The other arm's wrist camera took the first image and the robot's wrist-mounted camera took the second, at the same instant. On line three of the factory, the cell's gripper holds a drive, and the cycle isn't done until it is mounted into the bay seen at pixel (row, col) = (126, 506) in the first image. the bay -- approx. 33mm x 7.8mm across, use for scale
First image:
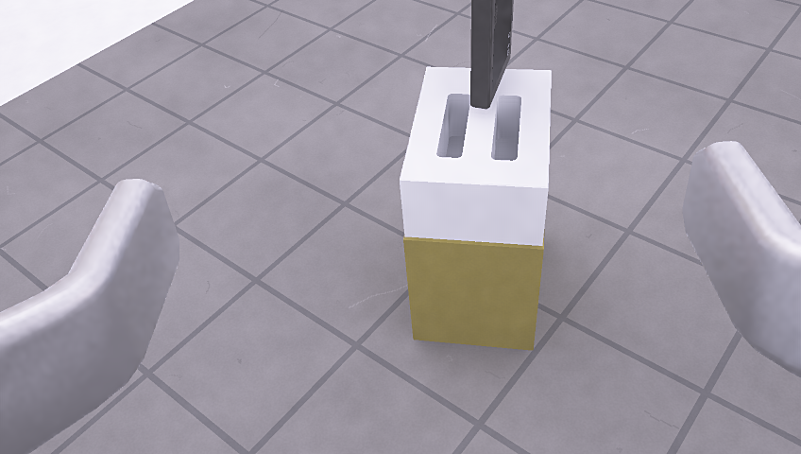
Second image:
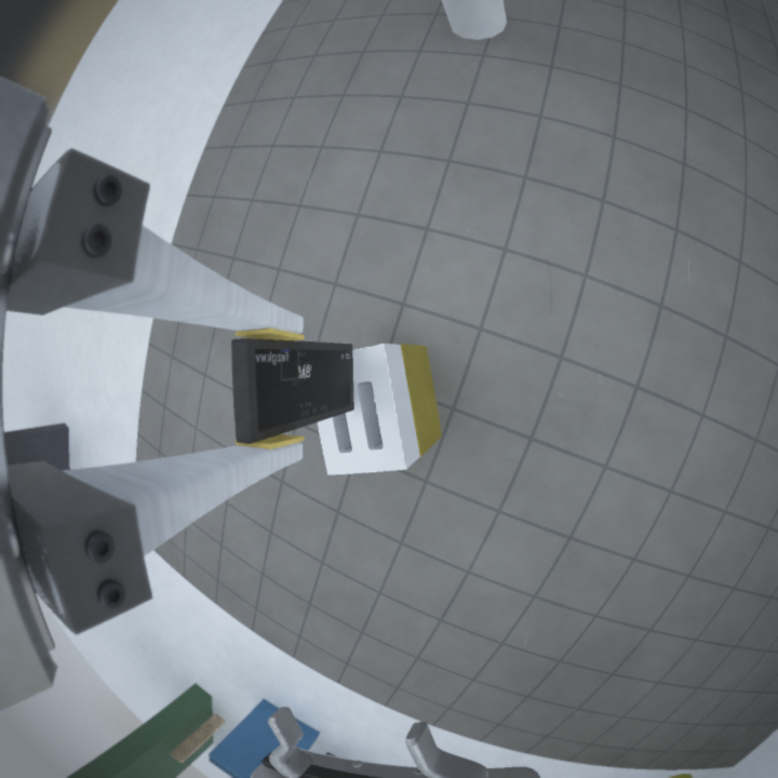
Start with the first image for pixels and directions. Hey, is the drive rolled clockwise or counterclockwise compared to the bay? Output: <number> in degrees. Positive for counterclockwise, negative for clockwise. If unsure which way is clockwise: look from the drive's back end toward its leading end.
-9.6

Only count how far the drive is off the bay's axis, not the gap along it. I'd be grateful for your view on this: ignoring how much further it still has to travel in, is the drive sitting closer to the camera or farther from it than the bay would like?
farther

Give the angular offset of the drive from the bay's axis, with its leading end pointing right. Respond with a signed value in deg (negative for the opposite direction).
-0.7

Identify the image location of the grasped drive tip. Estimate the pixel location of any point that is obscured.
[491, 82]

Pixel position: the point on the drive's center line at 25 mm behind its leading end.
[493, 13]

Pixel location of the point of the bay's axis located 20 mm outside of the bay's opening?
[509, 71]

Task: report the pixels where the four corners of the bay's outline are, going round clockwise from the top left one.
[497, 95], [521, 95], [517, 160], [490, 159]

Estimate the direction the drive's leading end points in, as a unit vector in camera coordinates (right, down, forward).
[0.06, 0.70, 0.71]

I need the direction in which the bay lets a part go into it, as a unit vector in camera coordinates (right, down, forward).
[0.07, 0.70, 0.71]

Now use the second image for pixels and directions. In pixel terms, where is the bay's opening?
[370, 416]

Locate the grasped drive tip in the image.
[348, 377]

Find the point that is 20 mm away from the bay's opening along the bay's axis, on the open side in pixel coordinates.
[351, 423]

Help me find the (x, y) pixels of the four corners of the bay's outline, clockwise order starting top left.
[356, 383], [371, 380], [383, 449], [368, 450]

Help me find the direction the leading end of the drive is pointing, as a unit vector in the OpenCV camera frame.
[0.33, -0.06, 0.94]

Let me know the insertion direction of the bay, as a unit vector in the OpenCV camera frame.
[0.34, -0.06, 0.94]

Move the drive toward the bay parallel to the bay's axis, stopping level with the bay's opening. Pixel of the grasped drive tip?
[350, 377]

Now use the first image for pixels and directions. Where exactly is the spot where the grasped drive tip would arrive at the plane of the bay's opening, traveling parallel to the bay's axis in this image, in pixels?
[490, 88]
